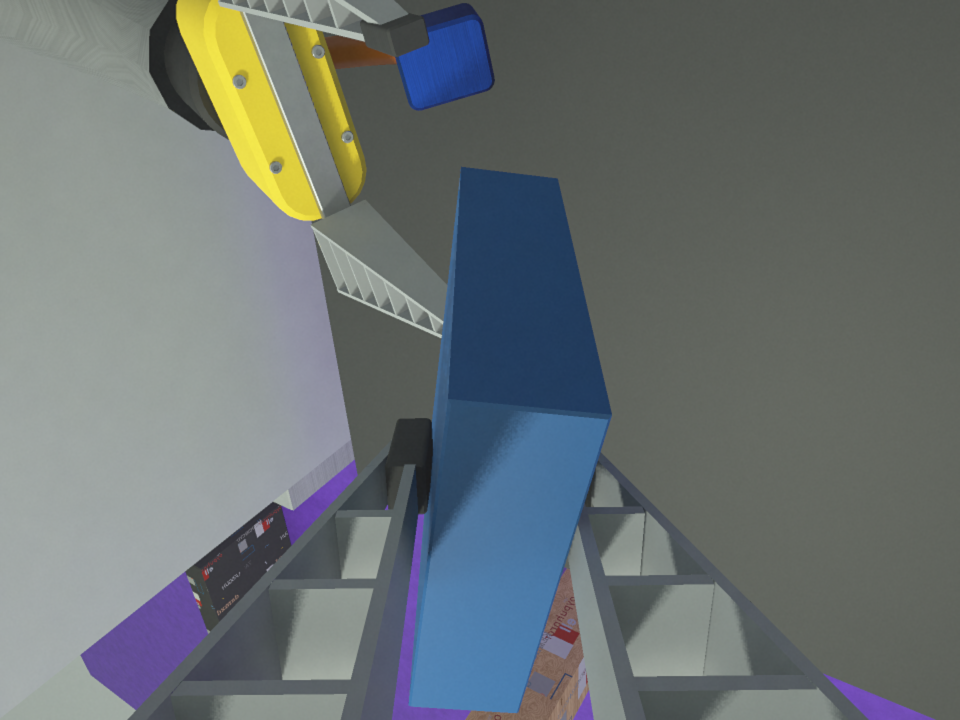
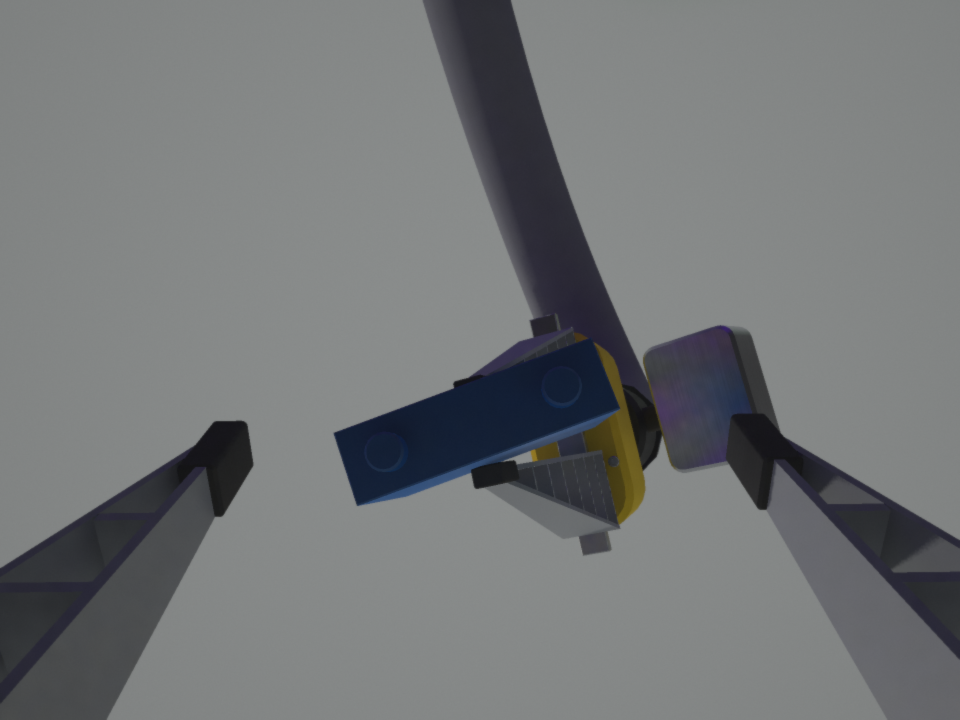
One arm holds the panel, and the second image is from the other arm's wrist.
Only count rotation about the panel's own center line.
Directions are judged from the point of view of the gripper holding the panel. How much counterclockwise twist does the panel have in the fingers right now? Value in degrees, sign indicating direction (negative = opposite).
-8

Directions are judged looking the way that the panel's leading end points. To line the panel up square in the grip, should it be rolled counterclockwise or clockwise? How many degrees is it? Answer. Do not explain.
Counterclockwise, 8°

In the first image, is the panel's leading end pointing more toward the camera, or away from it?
Away

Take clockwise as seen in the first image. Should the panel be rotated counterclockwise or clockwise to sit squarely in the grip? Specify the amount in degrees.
Counterclockwise, 8°
